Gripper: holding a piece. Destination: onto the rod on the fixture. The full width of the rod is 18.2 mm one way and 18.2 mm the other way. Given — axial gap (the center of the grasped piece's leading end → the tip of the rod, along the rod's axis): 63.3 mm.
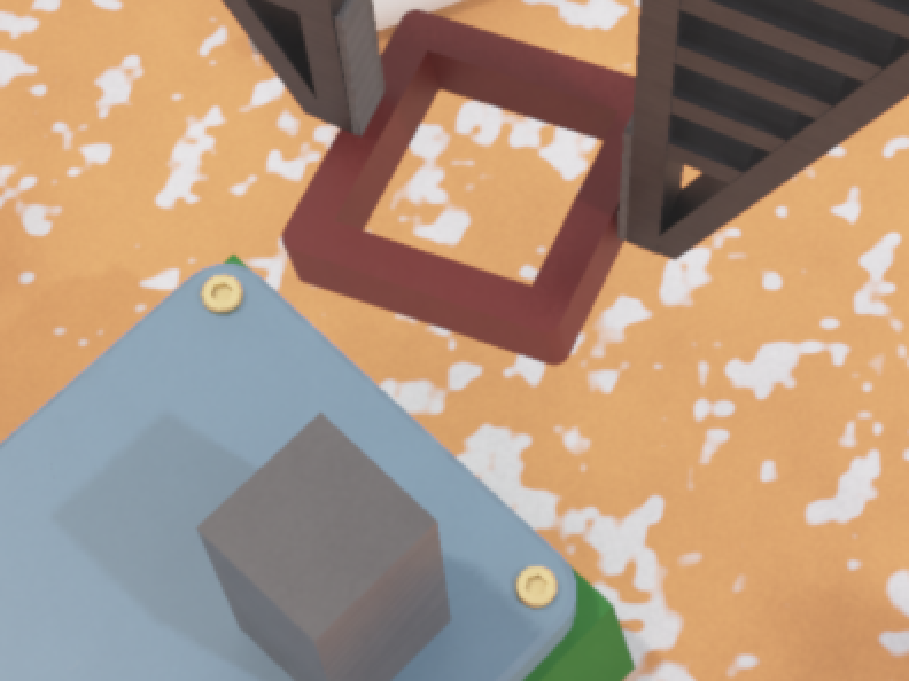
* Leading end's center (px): (489, 202)
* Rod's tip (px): (317, 524)
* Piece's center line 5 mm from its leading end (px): (480, 174)
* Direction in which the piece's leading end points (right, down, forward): [0.01, 0.52, 0.86]
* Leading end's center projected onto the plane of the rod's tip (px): (501, 425)

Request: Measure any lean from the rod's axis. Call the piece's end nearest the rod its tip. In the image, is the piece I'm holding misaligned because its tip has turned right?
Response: Yes

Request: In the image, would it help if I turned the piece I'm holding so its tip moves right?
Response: No

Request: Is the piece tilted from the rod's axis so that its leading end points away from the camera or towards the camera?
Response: Towards

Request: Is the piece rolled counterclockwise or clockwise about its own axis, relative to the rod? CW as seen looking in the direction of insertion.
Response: Counterclockwise

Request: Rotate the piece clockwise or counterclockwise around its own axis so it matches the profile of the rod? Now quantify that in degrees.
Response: 21 deg clockwise

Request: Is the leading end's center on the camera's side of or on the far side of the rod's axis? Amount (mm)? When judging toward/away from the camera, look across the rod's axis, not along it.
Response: 7.4 mm to the far side

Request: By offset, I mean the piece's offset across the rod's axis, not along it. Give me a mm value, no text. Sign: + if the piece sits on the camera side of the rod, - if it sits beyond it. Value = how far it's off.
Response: -7.4

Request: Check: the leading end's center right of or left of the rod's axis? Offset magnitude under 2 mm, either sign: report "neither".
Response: Right

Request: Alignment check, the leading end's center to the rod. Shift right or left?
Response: Left
